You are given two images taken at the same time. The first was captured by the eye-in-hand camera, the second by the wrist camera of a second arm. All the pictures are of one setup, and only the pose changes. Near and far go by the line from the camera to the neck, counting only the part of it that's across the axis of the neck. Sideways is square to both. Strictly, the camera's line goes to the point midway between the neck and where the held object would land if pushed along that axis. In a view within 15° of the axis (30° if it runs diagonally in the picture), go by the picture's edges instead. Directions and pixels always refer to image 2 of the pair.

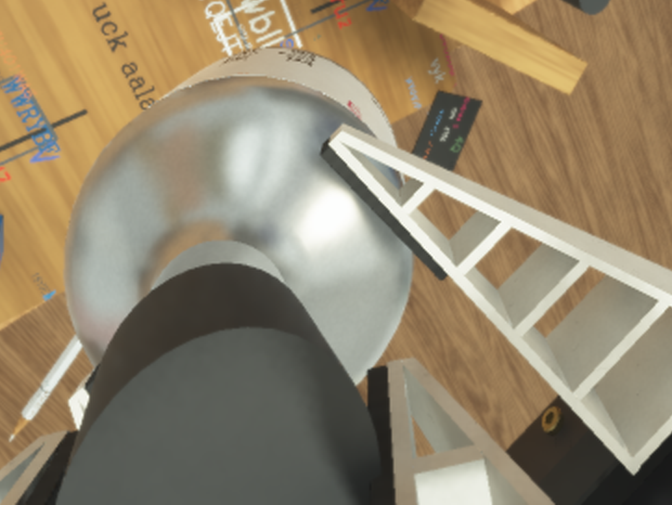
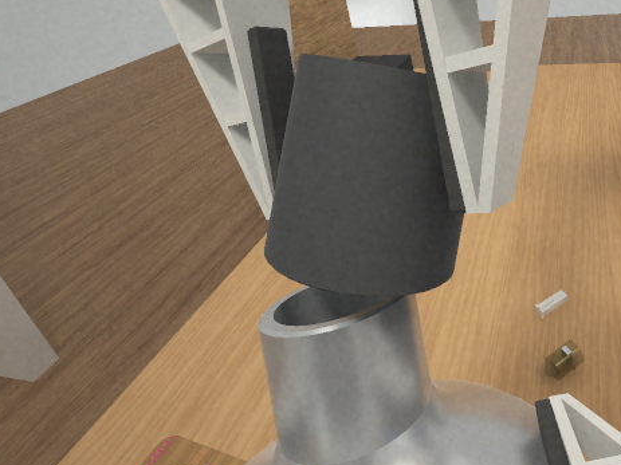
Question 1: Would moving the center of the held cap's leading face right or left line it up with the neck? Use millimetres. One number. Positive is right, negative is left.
-4

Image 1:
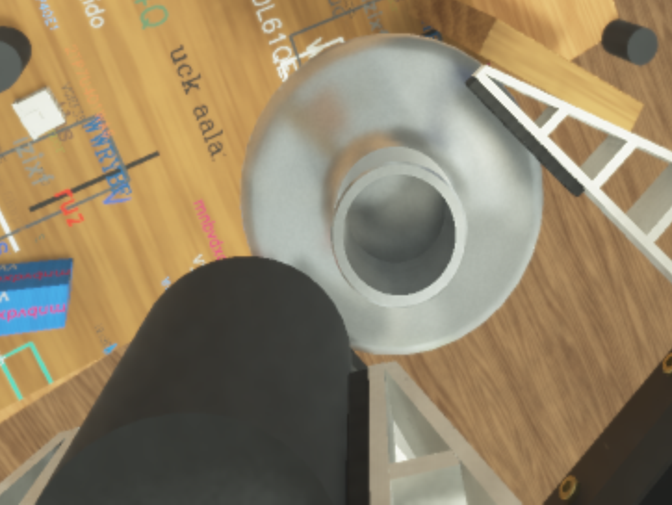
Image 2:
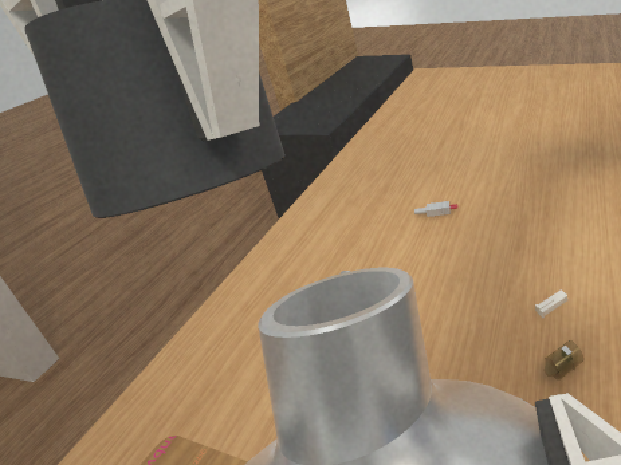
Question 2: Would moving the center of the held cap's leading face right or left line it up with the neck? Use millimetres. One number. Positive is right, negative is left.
16

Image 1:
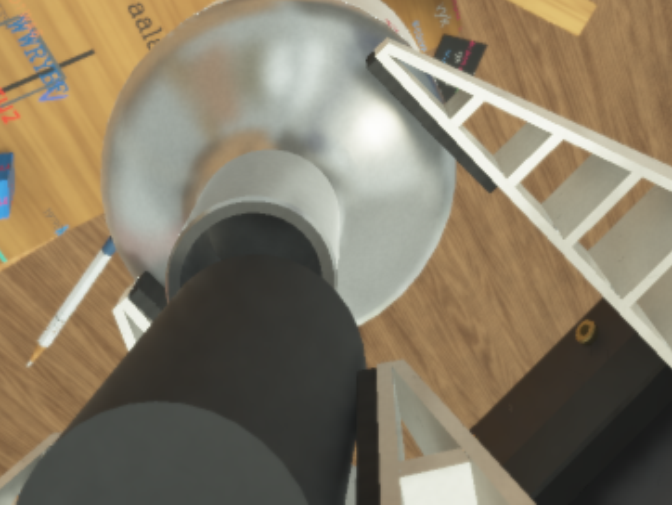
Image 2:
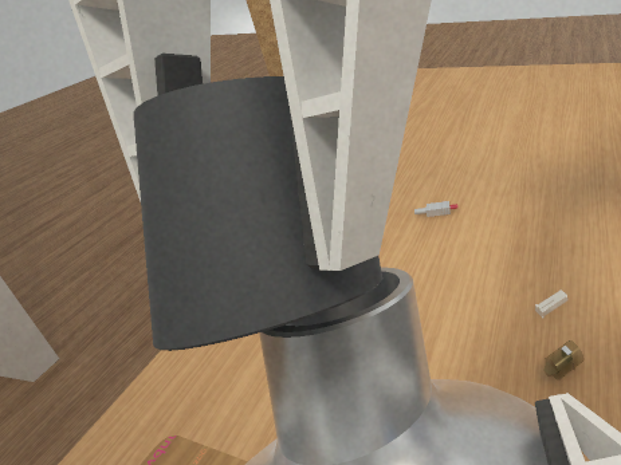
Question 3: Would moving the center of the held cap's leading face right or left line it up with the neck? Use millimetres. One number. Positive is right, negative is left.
8

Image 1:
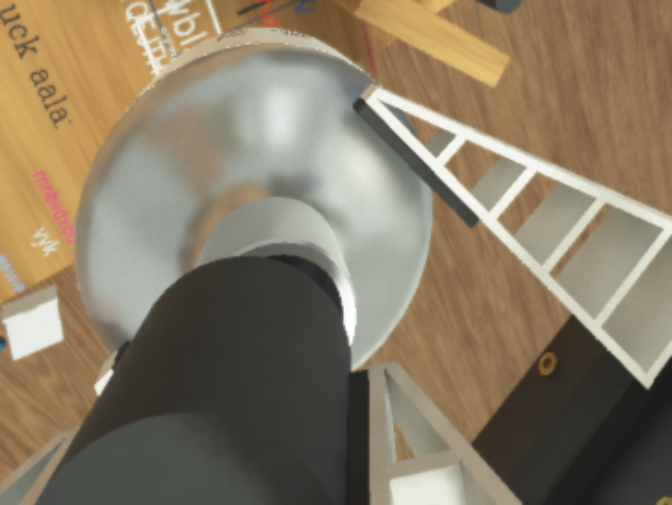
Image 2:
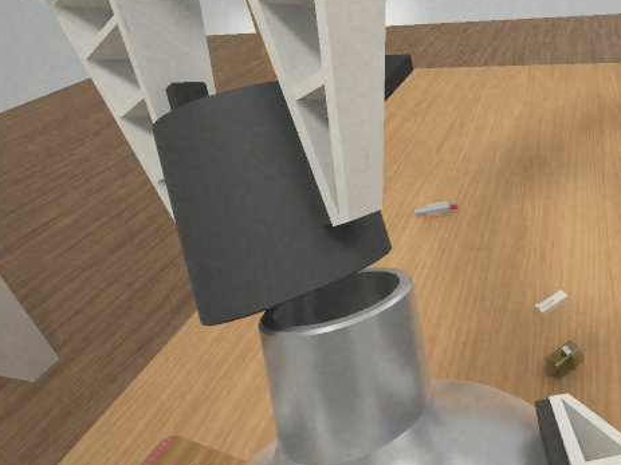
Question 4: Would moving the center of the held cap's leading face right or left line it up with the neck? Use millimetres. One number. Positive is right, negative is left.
4

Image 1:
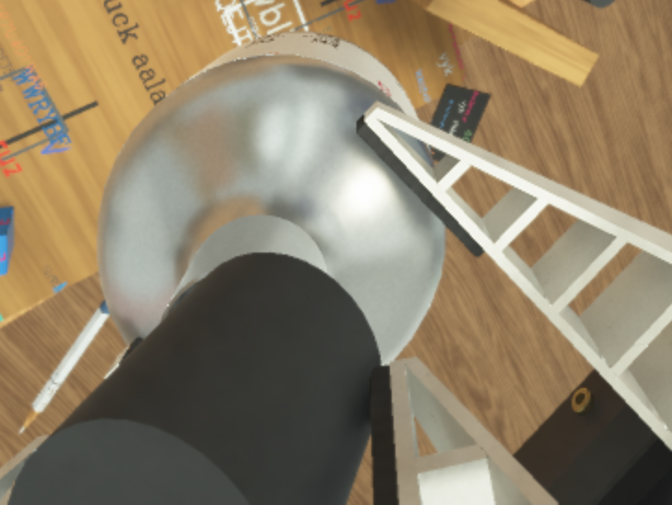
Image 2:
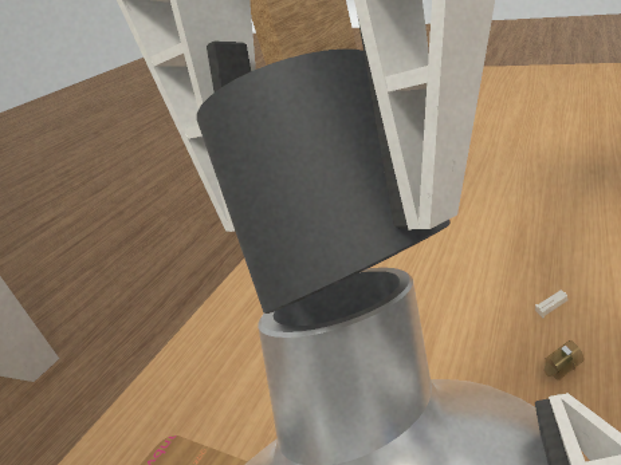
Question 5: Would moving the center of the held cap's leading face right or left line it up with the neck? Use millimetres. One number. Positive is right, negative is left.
-4
